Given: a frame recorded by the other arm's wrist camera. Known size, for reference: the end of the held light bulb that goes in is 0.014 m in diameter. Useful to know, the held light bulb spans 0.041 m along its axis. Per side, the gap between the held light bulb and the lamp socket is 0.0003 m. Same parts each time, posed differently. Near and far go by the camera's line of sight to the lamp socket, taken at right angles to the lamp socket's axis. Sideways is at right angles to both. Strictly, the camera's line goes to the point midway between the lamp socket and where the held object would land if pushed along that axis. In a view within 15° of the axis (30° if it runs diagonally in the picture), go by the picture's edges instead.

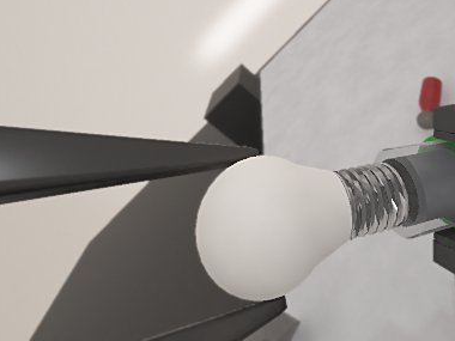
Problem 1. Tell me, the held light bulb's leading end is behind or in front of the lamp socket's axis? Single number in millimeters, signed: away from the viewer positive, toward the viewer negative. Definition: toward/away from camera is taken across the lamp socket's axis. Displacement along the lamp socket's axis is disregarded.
0.0

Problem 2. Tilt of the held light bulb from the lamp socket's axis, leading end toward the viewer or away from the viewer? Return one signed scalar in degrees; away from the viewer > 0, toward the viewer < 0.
0
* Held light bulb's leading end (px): (389, 193)
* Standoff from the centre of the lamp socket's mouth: 1.8 mm

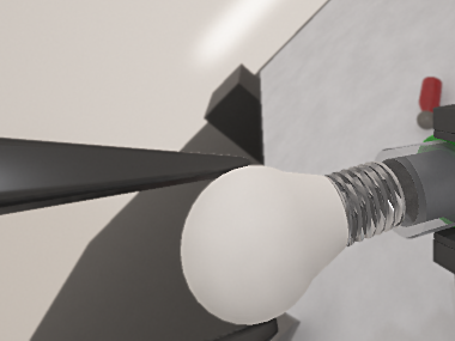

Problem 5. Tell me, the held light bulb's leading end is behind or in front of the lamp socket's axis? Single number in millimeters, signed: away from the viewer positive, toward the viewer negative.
-2.7

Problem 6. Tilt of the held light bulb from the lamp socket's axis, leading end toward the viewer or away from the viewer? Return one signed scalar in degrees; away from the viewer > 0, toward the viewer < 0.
+1
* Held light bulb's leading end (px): (384, 192)
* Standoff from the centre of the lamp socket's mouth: 4.7 mm

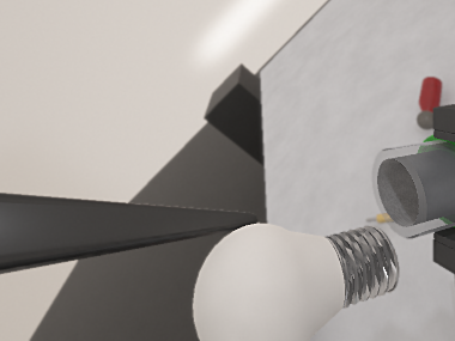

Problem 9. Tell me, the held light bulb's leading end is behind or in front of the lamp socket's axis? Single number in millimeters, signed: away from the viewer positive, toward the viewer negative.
+10.7

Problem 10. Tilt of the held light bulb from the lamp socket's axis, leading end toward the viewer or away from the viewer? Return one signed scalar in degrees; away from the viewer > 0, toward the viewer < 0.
+3
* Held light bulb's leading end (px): (380, 256)
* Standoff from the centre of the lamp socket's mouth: 2.5 mm

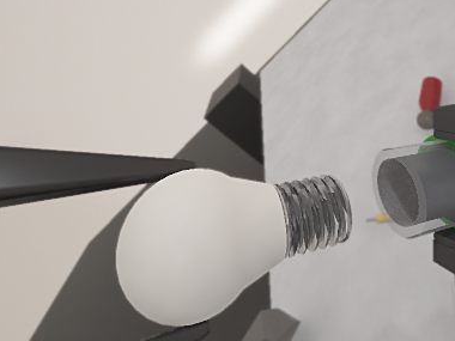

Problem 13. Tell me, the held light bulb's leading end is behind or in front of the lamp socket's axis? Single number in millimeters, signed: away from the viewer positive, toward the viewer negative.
+1.9

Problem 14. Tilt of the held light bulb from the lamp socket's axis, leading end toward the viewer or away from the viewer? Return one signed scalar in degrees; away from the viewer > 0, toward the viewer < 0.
0
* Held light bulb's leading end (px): (336, 206)
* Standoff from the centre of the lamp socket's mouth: 14.4 mm

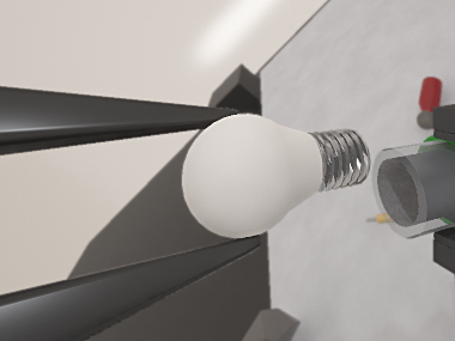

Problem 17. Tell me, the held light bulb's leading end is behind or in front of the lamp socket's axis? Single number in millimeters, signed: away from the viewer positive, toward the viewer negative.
+8.8

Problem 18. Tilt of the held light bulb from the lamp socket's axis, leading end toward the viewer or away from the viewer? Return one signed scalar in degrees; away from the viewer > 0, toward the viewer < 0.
+8
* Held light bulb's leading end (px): (353, 155)
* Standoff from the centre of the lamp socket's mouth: 3.7 mm
